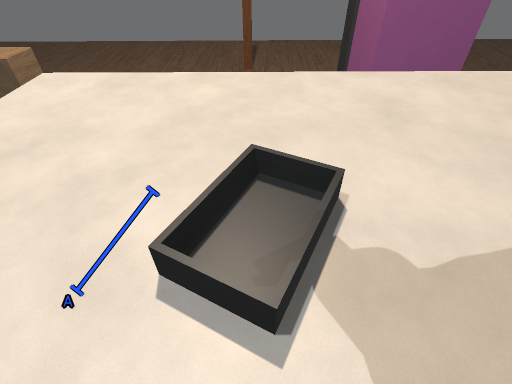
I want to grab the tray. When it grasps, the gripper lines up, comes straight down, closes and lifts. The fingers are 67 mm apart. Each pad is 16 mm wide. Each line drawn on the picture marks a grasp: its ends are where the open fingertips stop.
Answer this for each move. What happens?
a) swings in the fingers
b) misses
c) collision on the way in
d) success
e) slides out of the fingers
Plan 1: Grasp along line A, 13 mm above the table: b
